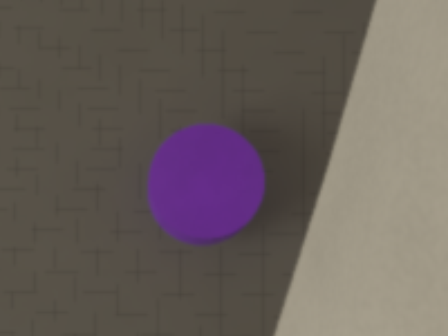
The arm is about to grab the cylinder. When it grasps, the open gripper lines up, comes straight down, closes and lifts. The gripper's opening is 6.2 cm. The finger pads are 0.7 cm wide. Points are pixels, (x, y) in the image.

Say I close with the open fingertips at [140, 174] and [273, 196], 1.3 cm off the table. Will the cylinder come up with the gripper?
Yes
